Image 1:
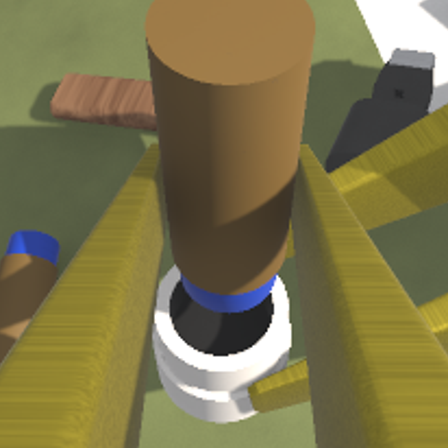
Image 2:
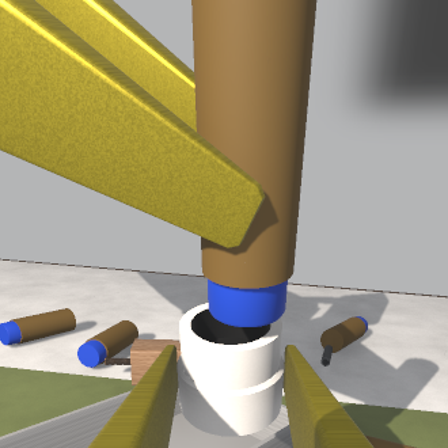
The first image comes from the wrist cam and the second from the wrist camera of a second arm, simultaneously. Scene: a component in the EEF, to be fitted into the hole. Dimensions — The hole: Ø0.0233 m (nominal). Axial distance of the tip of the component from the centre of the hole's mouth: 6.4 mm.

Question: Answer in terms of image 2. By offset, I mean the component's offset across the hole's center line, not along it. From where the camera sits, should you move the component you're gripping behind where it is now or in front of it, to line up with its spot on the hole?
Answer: Behind
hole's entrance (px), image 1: (221, 306)
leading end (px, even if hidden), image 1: (228, 270)
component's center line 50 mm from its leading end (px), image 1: (229, 120)
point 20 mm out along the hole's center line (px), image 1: (221, 261)
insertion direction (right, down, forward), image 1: [0.00, 0.59, 0.81]
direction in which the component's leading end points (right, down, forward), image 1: [0.00, 0.59, 0.81]
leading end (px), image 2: (246, 309)
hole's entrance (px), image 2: (230, 323)
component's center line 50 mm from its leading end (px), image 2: (251, 98)
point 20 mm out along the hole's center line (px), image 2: (230, 257)
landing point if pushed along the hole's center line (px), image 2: (246, 329)
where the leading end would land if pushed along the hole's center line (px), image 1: (228, 284)
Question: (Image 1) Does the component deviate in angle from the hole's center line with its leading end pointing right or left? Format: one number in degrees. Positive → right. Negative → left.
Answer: 0
